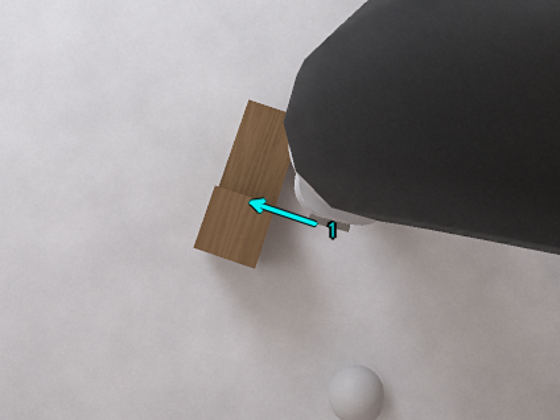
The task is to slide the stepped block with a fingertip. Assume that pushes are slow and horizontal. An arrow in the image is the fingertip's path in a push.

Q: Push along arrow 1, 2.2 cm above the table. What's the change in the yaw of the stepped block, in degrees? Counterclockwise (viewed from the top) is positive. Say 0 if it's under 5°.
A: 0
